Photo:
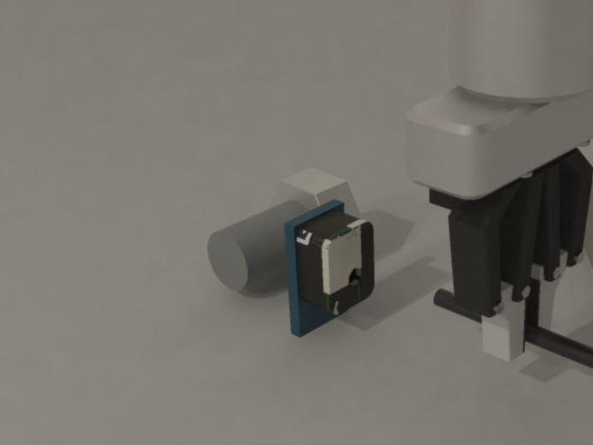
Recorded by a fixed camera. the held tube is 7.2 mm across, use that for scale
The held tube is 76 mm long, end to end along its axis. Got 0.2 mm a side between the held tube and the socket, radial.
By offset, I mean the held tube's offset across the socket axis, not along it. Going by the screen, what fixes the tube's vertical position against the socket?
Bring it lower

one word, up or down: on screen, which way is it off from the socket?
up

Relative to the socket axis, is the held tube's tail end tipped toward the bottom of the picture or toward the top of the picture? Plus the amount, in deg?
0.0°

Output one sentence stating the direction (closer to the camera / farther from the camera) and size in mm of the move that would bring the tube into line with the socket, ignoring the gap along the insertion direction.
Move it 10.5 mm closer to the camera.

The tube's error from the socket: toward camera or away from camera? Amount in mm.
Away from camera, 10.5 mm.

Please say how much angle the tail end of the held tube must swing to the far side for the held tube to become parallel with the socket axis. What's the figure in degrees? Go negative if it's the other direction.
0.0
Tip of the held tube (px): (439, 296)
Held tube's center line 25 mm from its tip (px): (490, 317)
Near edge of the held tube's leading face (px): (434, 294)
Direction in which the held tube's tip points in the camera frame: [-0.69, -0.32, 0.66]
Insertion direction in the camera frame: [-0.69, -0.32, 0.66]

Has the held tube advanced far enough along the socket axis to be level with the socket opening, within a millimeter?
No
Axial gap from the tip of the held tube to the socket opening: 33.6 mm
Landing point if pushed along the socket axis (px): (375, 271)
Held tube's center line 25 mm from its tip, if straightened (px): (490, 317)
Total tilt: 0.0°
